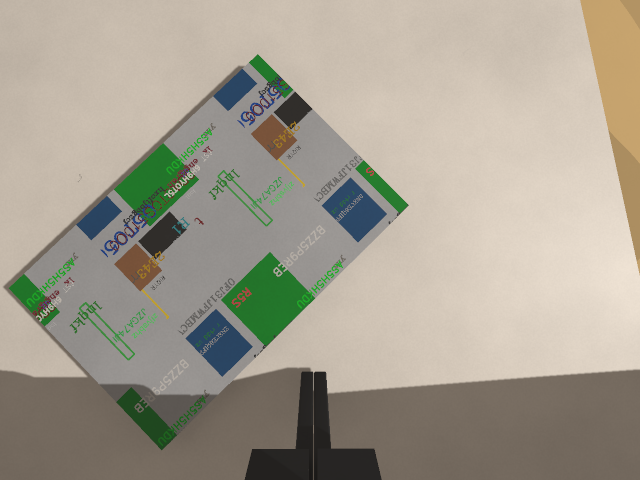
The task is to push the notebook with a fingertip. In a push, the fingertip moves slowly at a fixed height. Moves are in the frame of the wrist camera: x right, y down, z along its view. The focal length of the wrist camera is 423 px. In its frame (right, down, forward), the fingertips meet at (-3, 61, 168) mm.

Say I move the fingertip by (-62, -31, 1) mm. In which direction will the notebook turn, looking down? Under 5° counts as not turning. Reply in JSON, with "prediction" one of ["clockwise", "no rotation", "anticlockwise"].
{"prediction": "clockwise"}
